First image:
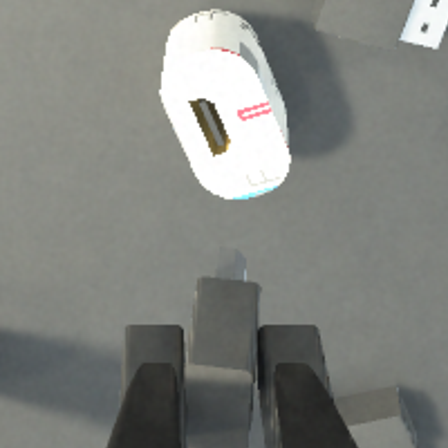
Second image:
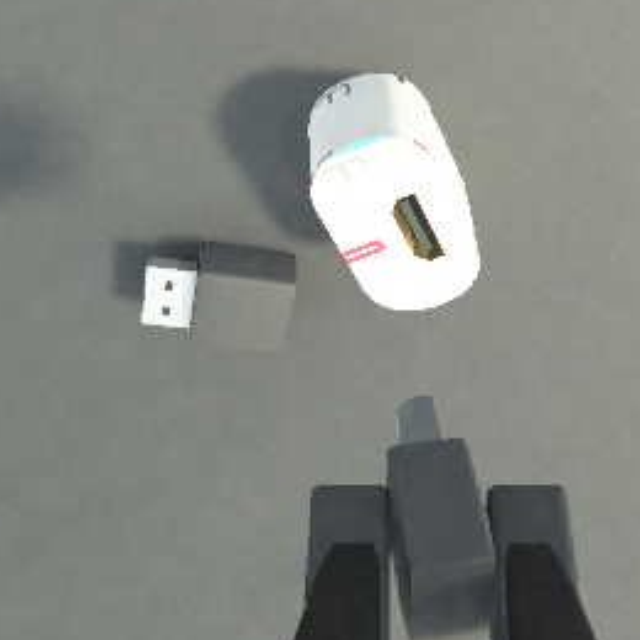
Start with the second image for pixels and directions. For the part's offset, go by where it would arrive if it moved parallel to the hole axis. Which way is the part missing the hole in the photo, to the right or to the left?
It's missing it to the left.
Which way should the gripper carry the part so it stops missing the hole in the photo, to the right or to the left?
It should carry it to the right.
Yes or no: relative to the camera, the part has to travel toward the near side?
No
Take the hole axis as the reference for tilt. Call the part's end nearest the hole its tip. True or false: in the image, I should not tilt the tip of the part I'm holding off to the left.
True
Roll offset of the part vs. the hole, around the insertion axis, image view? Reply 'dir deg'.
cw 22
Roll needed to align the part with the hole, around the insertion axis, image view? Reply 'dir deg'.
ccw 22
